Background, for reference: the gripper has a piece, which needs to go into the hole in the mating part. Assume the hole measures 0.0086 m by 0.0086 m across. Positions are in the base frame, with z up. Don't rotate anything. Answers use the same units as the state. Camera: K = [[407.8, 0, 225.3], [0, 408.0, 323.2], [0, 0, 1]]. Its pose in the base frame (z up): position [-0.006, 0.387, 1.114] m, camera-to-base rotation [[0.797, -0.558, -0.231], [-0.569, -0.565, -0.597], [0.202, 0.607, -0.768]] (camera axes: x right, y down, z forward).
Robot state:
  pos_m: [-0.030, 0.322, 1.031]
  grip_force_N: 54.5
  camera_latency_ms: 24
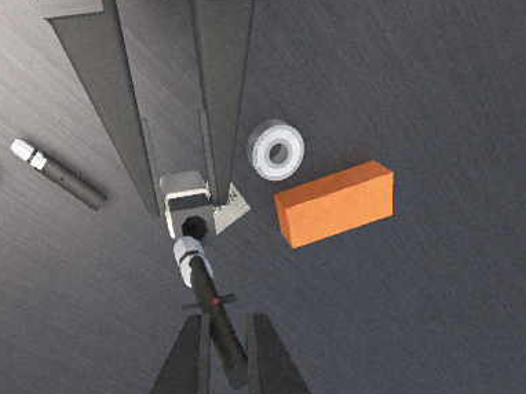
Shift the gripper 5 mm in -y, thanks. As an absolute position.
[-0.030, 0.317, 1.031]
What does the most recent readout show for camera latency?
24 ms
